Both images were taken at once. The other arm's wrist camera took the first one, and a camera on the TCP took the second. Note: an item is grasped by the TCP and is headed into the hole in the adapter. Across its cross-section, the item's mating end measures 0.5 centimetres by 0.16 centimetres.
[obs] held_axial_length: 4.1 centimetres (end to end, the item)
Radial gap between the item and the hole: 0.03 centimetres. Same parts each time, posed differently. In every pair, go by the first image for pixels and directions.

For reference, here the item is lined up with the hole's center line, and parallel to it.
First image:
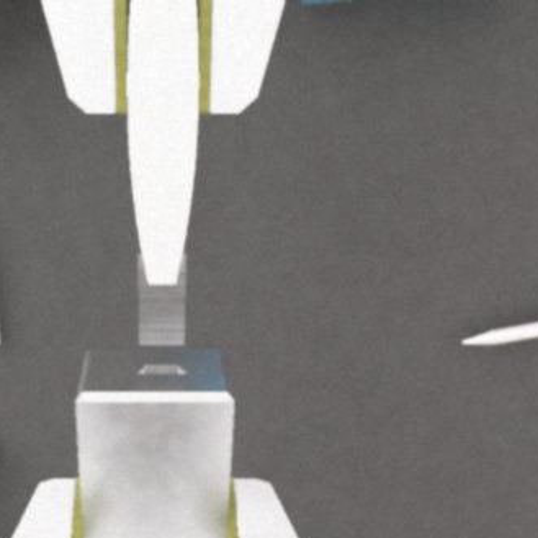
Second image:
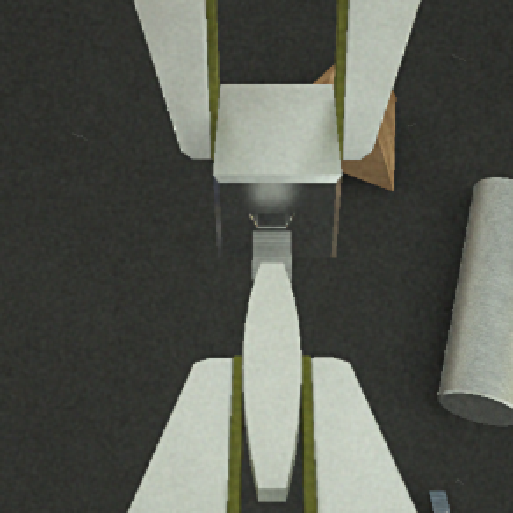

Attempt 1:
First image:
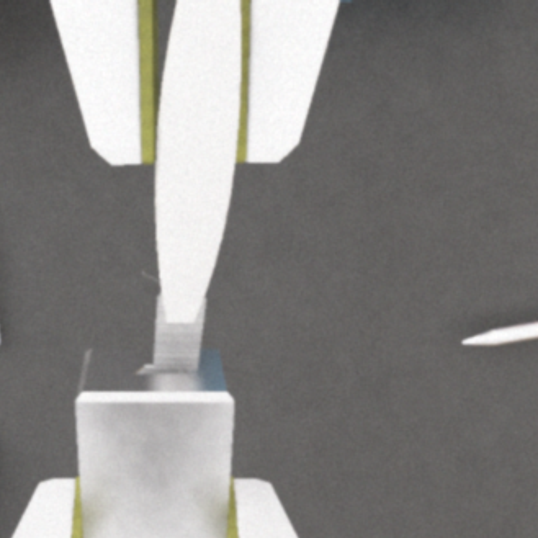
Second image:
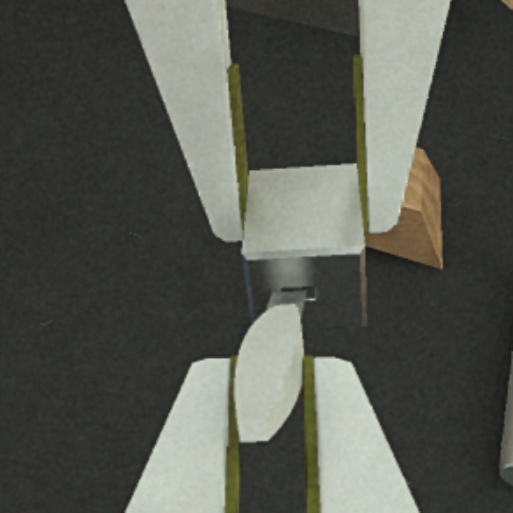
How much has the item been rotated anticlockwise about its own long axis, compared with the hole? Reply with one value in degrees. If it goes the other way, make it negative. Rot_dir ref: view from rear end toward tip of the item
3.0
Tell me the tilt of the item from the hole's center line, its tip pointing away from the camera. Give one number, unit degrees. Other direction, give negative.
18.7
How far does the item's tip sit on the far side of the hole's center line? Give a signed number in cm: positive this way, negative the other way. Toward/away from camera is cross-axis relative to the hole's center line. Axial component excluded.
0.01
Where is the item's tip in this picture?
(174, 365)
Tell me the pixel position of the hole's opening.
(161, 369)
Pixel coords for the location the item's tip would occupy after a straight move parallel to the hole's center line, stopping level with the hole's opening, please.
(174, 369)

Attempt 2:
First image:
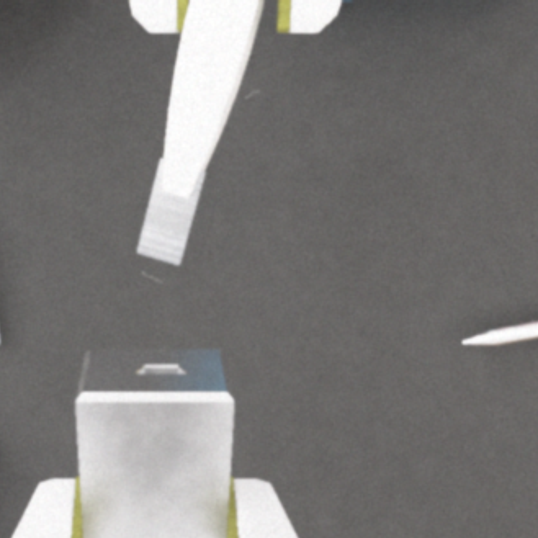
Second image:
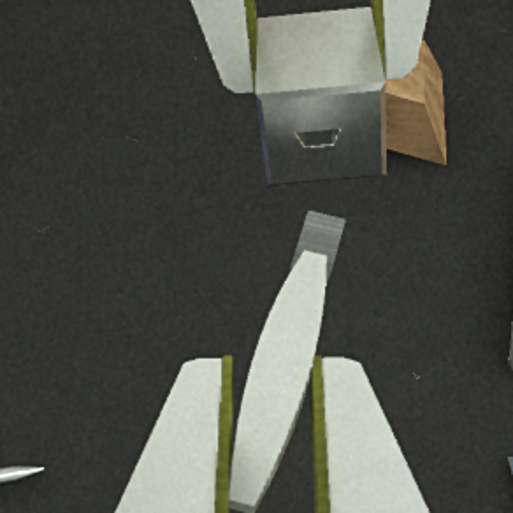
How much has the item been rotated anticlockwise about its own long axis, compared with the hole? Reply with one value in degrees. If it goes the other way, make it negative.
-11.7
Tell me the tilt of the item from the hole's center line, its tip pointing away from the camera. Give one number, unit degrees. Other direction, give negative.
-9.9
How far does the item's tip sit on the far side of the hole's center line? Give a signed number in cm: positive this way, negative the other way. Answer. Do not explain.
0.52
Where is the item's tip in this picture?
(159, 258)
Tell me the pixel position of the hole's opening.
(161, 369)
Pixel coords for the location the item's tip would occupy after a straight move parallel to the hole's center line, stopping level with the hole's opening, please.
(159, 353)

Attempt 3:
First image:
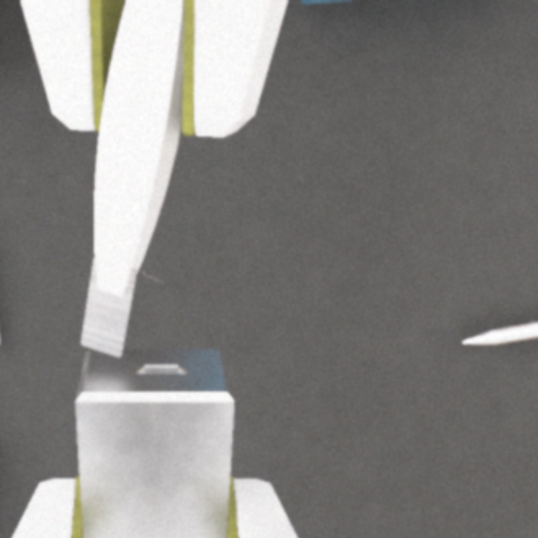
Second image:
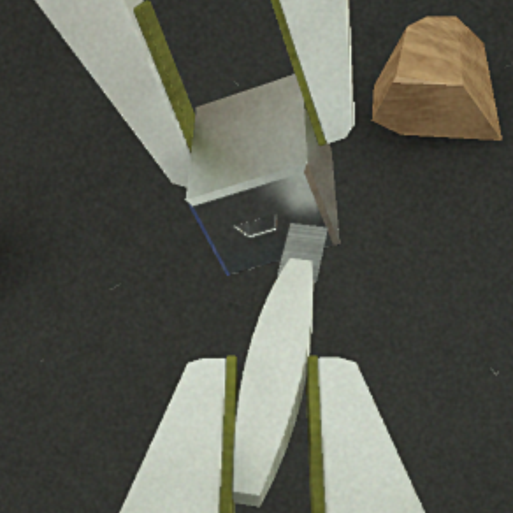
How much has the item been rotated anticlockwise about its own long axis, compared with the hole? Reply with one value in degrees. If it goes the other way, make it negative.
-20.3
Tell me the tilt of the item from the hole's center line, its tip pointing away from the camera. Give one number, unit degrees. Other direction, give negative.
0.8
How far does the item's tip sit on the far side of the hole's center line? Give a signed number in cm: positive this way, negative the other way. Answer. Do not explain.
0.15
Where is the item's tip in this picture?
(103, 349)
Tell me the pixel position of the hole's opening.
(161, 369)
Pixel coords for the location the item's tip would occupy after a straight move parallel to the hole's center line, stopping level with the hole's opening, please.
(104, 365)
